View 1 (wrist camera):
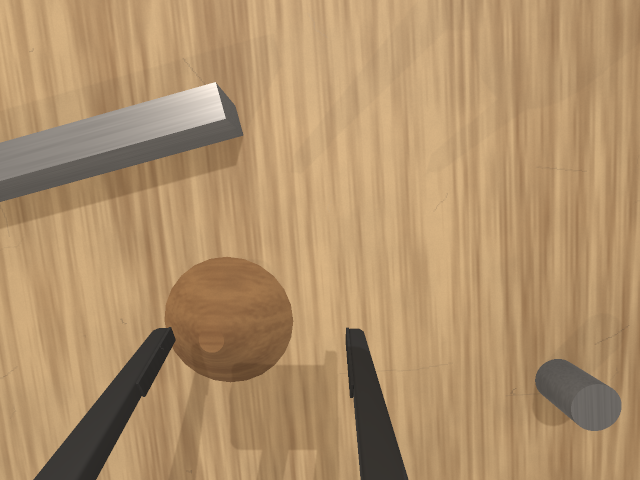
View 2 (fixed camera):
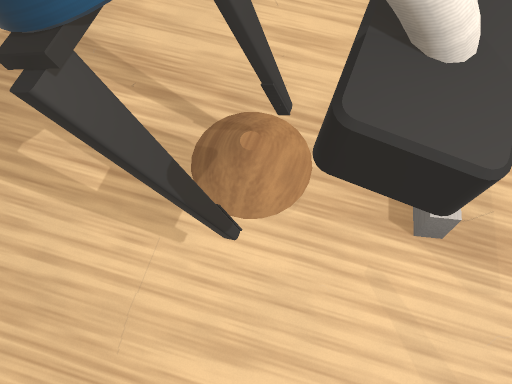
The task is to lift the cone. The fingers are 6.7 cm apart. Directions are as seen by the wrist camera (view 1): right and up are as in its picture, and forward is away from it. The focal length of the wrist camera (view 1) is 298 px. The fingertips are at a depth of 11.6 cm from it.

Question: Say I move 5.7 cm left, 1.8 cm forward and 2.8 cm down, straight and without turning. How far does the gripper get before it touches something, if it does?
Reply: All the way

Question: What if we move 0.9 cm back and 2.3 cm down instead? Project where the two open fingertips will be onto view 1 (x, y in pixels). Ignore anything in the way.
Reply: [160, 405] and [347, 406]
